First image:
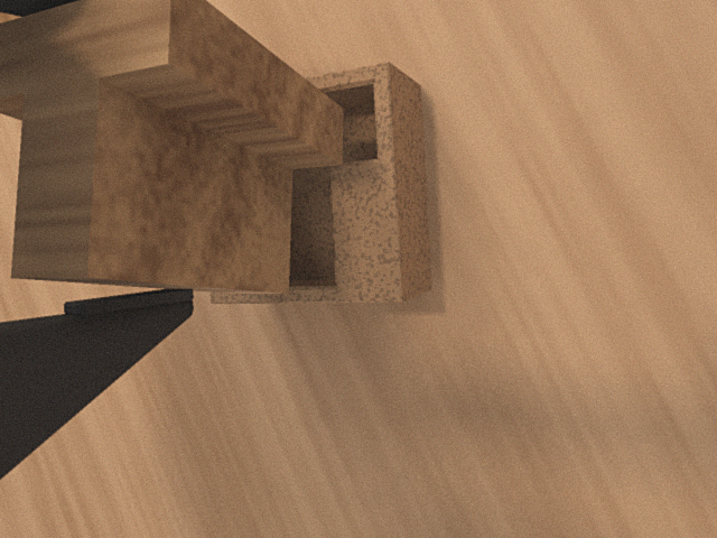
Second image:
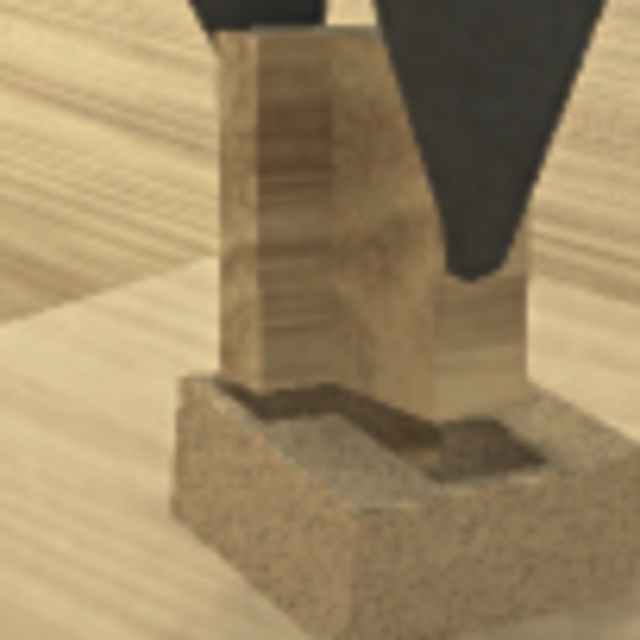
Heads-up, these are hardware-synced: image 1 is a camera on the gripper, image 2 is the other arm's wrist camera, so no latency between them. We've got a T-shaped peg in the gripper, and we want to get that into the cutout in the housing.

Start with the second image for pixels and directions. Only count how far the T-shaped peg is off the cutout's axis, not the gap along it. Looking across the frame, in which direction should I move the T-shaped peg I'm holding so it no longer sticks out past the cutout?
To the right.
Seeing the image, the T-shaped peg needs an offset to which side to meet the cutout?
The right
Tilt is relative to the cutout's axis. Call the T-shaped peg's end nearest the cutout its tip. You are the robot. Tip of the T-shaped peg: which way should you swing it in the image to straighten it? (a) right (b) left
b
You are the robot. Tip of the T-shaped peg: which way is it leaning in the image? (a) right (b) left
a
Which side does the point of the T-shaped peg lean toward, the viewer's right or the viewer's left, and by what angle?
The viewer's right, 6°
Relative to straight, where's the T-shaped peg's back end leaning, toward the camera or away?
It's leaning away from the camera.
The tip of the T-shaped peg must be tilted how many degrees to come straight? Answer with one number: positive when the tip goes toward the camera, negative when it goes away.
-7°
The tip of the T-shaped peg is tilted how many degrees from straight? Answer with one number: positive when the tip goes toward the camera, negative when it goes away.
+7°
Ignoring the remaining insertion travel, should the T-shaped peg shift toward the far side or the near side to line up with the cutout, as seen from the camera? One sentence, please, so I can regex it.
It should shift toward the far side.
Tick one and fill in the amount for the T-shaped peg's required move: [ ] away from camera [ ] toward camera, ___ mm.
Away from camera, 4.6 mm
